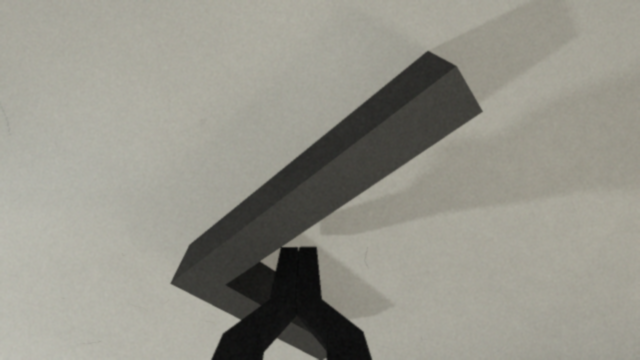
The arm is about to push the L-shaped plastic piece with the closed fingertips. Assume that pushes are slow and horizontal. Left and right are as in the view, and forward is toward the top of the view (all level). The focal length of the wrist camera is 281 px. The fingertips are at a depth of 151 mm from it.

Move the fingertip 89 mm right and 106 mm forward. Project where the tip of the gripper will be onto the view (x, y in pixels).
[555, 34]

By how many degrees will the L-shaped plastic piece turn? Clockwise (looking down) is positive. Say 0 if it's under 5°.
0
